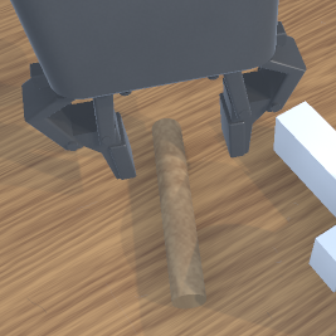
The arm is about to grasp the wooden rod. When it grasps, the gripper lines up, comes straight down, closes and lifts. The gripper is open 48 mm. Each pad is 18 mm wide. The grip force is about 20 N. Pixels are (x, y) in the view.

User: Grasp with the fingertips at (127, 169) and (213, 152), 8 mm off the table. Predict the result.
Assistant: It's held firmly, and lifts cleanly.
